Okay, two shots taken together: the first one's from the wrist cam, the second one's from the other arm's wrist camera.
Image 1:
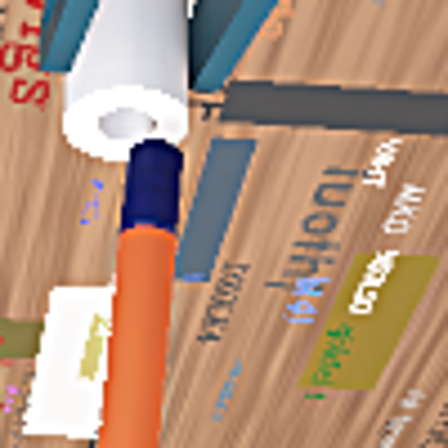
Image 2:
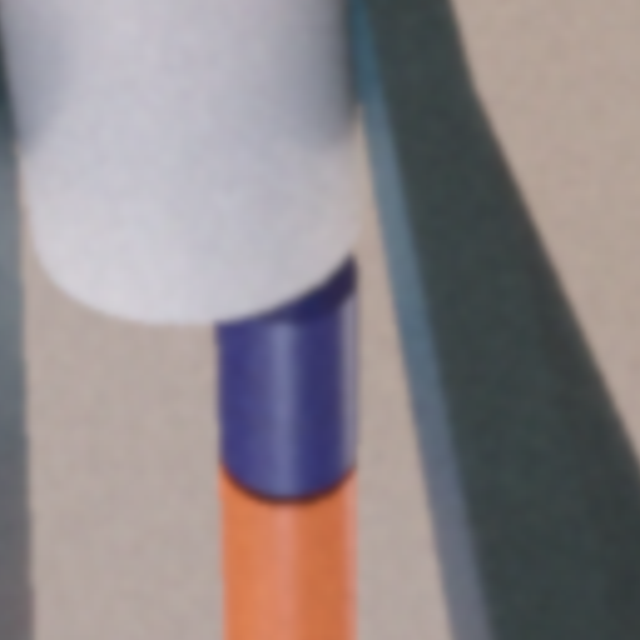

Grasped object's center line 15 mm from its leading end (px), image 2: (288, 471)
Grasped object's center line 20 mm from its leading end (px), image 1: (143, 283)
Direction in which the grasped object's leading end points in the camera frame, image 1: [0.13, -0.92, 0.36]
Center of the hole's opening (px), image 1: (126, 125)
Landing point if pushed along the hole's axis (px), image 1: (156, 128)
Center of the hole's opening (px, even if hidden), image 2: (198, 211)
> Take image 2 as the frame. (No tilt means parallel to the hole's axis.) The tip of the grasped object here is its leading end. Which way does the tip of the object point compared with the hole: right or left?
Right
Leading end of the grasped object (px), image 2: (285, 258)
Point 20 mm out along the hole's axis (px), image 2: (234, 510)
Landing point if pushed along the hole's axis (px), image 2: (280, 203)
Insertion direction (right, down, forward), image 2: [-0.09, -0.88, -0.47]
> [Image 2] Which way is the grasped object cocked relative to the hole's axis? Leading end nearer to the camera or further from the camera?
Nearer
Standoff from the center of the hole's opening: 3 mm
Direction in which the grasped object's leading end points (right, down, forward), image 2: [-0.02, -0.86, -0.52]
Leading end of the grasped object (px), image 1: (156, 149)
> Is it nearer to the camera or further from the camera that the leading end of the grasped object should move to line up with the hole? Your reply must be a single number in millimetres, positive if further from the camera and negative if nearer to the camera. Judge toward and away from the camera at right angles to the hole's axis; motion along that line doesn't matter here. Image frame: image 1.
-1
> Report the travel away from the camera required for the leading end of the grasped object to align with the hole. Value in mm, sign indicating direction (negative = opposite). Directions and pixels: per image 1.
-1
